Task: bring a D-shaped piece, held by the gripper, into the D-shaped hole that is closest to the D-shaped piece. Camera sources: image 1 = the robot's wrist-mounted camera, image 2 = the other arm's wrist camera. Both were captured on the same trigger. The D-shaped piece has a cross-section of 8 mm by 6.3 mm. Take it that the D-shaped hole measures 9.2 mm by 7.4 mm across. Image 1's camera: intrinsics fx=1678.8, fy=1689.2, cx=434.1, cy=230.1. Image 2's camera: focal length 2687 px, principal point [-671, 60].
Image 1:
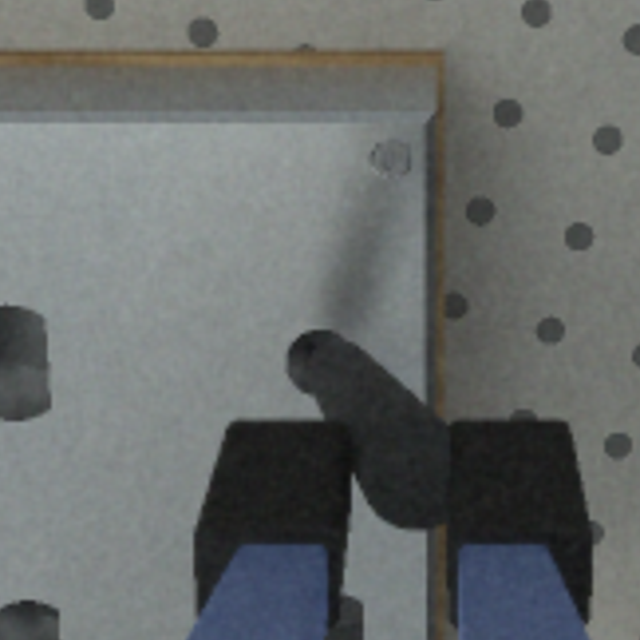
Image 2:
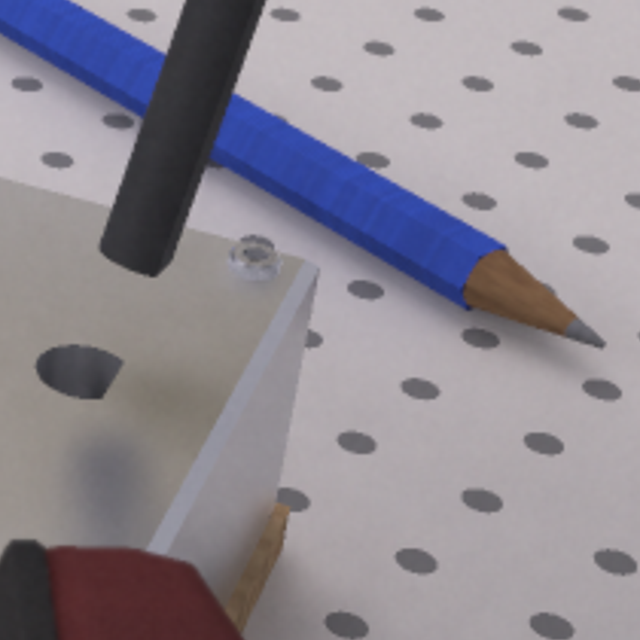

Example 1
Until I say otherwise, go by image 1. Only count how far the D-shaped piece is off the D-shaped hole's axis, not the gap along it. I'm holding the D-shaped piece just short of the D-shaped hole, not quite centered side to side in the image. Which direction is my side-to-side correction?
Leftward.

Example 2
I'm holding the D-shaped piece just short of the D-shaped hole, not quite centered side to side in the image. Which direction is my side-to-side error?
Rightward.

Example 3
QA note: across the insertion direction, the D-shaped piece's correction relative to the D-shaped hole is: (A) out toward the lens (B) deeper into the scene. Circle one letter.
B

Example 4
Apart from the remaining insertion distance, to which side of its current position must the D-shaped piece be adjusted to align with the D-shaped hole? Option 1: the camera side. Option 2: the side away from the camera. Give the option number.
2

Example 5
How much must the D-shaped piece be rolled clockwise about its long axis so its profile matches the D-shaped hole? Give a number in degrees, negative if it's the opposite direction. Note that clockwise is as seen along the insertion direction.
0.0

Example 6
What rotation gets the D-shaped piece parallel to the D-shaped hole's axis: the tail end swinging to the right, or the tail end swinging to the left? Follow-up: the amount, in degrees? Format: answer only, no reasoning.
4.1° left

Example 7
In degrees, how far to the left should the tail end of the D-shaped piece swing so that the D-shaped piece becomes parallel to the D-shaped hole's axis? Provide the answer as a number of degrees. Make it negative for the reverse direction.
4.1

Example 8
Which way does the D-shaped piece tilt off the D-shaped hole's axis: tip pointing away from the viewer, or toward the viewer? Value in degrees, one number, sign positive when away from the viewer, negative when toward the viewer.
16.7

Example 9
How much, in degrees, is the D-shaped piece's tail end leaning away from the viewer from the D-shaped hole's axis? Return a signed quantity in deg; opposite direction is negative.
-16.7

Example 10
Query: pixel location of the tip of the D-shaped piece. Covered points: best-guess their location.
[339, 373]

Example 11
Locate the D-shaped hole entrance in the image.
[321, 363]

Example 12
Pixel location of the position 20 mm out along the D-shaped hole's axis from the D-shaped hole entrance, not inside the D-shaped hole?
[310, 424]

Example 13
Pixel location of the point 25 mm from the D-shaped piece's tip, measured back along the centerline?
[354, 393]

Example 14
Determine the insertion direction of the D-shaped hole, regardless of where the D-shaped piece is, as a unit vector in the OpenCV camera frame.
[0.00, -0.27, 0.96]

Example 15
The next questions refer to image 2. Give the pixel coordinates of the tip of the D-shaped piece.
[140, 260]

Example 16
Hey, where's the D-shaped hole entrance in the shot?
[84, 371]

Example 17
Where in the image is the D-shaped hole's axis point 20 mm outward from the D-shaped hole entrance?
[109, 195]

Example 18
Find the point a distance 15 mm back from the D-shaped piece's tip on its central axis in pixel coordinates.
[192, 116]

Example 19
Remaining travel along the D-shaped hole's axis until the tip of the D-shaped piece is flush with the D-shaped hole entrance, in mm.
12 mm

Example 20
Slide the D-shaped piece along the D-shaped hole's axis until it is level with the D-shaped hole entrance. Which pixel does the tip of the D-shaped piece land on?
[124, 364]

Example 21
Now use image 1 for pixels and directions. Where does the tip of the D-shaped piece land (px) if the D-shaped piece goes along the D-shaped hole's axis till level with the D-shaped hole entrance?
[344, 339]
